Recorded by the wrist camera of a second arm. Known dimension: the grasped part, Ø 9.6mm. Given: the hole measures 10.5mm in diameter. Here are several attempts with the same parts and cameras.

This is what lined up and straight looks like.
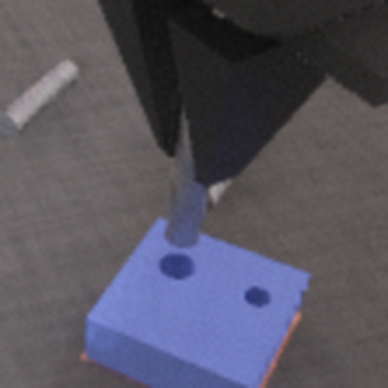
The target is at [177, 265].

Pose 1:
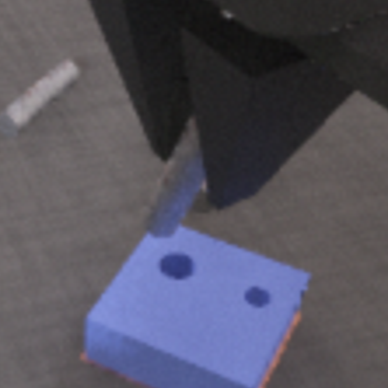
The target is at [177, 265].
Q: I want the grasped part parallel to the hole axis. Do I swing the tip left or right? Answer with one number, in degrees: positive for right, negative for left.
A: 13

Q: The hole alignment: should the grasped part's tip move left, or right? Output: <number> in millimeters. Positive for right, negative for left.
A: 6.5

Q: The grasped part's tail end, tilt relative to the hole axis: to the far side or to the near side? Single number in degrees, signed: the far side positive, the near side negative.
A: -14

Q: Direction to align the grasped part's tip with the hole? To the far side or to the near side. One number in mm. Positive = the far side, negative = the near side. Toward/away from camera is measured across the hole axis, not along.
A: 4.7

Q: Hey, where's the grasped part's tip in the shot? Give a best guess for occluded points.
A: [159, 222]

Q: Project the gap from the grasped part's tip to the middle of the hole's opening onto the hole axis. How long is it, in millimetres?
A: 19.3 mm

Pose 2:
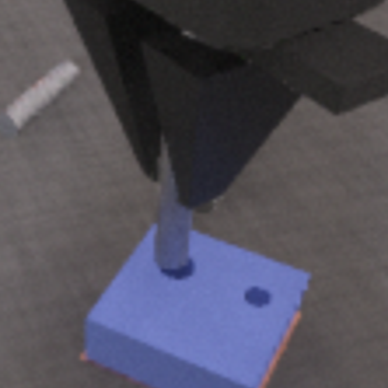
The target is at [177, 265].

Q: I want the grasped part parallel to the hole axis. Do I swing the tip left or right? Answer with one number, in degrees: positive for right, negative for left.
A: -2

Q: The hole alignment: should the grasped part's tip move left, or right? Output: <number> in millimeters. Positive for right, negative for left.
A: 2.3

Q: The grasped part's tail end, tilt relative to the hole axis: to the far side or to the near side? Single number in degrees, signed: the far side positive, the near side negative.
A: 2

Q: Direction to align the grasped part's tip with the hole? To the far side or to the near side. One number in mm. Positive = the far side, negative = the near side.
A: 1.6

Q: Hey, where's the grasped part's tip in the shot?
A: [170, 257]

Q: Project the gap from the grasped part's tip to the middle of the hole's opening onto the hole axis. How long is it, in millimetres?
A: 4.3 mm

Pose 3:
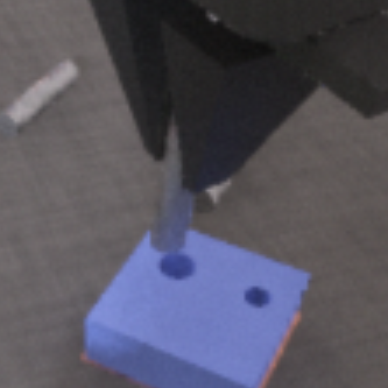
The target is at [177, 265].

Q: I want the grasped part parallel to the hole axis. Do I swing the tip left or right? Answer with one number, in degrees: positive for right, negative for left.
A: 2

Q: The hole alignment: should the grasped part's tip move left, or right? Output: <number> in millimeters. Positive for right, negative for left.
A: 3.8

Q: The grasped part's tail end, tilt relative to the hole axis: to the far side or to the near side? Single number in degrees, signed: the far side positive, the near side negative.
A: 1

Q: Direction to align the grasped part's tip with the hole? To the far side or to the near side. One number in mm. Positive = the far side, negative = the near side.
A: 3.2

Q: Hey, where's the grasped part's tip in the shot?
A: [167, 241]

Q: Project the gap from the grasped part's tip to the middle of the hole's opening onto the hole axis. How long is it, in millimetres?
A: 11.6 mm

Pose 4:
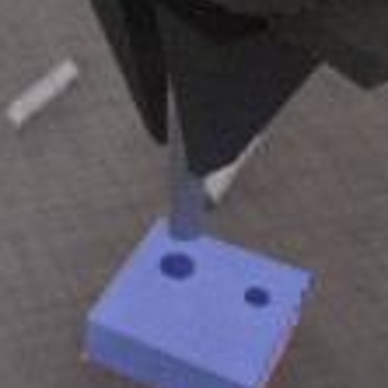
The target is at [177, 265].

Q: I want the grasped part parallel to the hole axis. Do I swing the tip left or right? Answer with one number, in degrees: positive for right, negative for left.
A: -6

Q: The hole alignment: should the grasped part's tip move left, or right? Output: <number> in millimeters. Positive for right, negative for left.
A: -0.4

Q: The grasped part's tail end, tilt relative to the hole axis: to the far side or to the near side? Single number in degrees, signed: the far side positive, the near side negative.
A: -1

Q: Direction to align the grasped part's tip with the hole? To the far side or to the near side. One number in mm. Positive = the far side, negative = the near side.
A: 2.5

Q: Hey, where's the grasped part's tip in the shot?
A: [185, 229]

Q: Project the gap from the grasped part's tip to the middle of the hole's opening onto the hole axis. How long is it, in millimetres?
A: 16.1 mm

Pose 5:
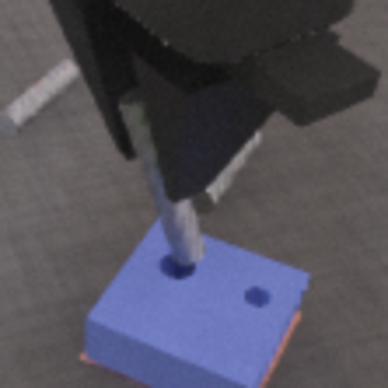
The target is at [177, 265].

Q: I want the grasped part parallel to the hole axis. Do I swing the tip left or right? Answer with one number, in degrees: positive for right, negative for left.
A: -24

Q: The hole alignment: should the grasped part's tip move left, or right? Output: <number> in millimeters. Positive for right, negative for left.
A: -3.0

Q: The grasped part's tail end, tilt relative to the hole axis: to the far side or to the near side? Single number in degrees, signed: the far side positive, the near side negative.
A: 8

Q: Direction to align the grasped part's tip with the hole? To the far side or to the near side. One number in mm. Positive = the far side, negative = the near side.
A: -2.9

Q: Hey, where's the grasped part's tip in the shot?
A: [190, 254]

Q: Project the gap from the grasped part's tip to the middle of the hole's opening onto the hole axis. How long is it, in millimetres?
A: 2.2 mm

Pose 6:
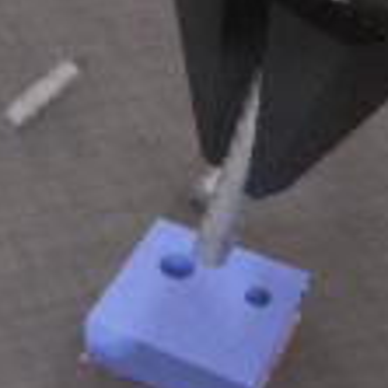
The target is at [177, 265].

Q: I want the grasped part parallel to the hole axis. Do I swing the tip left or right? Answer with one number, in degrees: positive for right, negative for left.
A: 8

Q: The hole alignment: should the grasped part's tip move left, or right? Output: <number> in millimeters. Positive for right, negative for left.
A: -7.9

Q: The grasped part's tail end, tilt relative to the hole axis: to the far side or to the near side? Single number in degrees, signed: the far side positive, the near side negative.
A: 8

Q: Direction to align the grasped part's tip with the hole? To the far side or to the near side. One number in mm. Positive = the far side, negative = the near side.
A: 6.9

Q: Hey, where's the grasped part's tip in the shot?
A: [209, 255]

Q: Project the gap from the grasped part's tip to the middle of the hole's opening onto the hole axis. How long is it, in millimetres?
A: 12.5 mm

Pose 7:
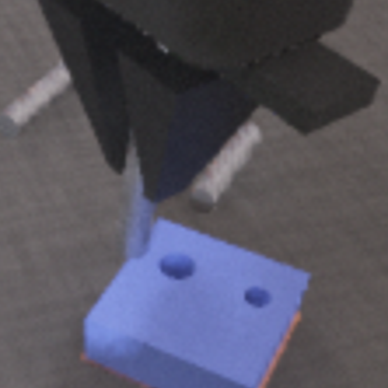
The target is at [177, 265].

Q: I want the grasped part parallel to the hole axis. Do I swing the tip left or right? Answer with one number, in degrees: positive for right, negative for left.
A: 3

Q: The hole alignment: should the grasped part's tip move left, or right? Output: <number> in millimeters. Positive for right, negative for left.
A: 13.6

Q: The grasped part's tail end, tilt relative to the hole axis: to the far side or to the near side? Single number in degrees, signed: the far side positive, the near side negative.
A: 1

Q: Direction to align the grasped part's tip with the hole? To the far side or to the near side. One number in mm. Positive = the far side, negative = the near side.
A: -4.7

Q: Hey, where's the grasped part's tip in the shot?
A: [131, 247]

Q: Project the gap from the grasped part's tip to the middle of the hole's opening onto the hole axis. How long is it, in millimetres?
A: 0.4 mm
